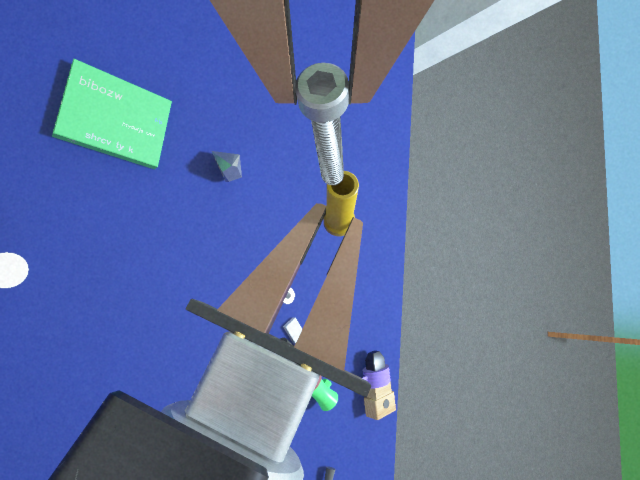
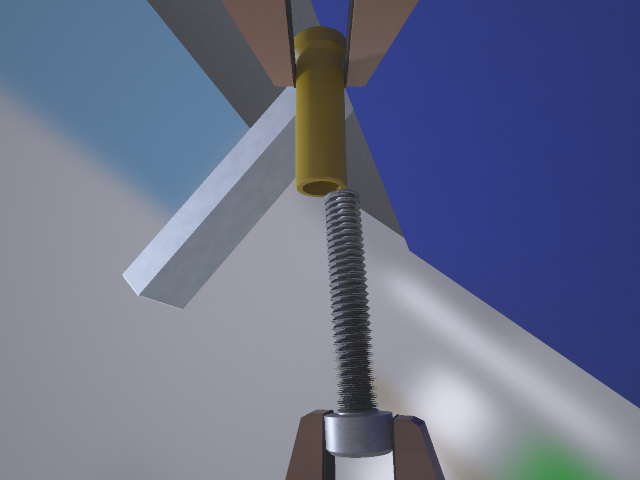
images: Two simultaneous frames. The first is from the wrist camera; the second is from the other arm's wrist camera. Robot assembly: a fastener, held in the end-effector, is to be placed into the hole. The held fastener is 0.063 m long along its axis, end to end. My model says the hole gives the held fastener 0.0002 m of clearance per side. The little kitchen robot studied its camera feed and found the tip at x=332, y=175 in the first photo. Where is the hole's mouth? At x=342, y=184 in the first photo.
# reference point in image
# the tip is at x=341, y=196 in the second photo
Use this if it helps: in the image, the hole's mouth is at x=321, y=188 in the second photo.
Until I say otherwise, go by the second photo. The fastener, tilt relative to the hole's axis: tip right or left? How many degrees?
Left, 2 degrees

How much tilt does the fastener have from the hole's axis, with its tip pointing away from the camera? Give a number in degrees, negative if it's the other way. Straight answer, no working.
5

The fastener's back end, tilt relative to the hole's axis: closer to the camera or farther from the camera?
Closer

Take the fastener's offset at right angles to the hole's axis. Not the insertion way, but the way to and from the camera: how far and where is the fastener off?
2 mm too far from the camera

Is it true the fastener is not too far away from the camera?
No

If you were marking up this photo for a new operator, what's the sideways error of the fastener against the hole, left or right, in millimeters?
Right, 6 mm
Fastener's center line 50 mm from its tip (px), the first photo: x=324, y=109
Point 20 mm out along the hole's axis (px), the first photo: x=345, y=161
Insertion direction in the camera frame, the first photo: [0.01, 0.32, 0.95]
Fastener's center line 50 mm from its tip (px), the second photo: x=356, y=390
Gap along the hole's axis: 2 mm
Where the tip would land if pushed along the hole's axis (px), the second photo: x=341, y=190
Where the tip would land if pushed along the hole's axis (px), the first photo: x=332, y=177

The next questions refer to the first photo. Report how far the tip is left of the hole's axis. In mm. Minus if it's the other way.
5

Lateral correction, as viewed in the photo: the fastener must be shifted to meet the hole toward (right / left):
Right
